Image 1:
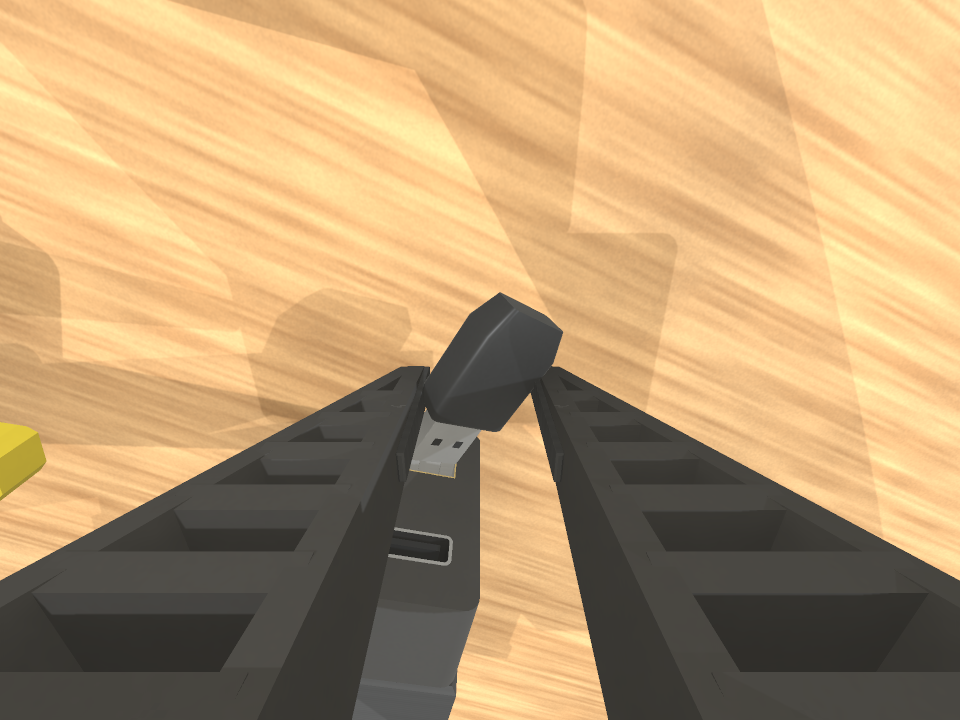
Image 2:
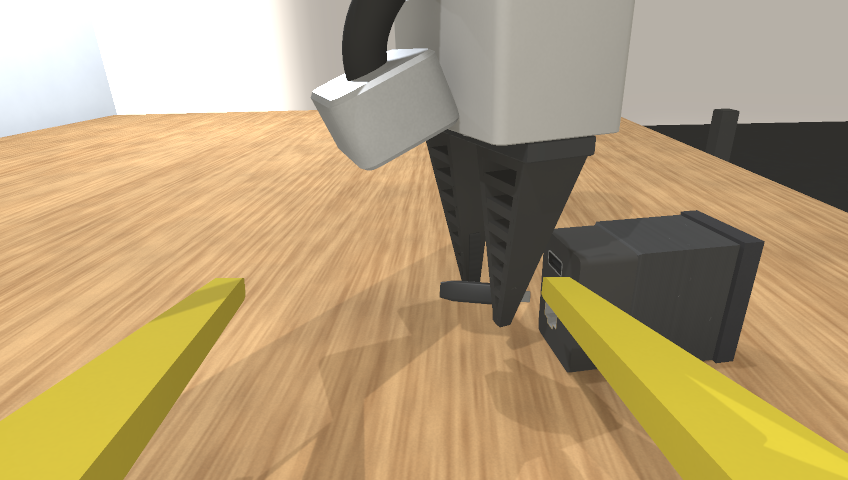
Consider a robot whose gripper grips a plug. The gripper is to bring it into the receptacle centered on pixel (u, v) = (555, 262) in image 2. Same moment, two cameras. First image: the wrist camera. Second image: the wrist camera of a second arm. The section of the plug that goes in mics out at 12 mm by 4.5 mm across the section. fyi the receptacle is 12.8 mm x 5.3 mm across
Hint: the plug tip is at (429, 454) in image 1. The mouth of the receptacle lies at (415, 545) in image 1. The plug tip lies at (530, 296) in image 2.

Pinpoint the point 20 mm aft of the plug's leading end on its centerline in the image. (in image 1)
(481, 383)
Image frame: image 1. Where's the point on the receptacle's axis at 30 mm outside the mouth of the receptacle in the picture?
(443, 408)
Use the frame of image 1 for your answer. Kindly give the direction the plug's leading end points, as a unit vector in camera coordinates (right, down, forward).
[-0.54, 0.77, 0.33]
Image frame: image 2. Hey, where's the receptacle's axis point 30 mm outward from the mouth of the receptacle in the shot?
(482, 269)
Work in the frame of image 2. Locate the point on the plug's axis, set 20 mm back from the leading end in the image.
(481, 293)
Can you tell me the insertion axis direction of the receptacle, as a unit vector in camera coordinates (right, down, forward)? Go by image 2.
[0.99, -0.08, 0.12]
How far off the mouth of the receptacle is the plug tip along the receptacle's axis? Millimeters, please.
9.9 mm
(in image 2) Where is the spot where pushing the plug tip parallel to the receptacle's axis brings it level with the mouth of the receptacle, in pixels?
(553, 294)
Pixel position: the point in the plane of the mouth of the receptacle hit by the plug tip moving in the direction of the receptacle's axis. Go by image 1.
(422, 490)
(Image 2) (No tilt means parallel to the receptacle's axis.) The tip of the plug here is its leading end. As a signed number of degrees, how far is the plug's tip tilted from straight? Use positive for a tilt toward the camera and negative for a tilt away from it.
+18°
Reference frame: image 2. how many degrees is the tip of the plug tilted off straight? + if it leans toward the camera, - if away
+18°
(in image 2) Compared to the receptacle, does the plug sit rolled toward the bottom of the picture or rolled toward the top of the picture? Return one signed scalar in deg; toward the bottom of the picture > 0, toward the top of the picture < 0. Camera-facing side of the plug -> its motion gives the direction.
-29
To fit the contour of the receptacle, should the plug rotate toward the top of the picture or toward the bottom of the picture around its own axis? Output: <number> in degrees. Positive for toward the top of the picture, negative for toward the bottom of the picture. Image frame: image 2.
-29
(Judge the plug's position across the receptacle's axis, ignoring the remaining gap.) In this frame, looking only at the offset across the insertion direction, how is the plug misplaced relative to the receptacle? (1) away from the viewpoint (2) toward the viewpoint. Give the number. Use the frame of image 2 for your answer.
1
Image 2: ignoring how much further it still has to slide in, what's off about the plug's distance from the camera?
it's too far
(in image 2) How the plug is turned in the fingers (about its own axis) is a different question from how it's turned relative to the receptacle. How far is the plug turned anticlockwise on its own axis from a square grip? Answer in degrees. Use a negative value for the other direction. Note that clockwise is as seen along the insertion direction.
29
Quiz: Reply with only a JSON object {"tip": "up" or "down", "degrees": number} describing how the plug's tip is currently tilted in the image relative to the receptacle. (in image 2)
{"tip": "down", "degrees": 10}
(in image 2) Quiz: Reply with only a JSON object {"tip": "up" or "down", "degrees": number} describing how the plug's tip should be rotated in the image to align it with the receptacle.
{"tip": "up", "degrees": 10}
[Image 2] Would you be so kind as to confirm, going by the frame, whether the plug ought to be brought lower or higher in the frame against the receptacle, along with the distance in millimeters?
Higher, 12.8 mm
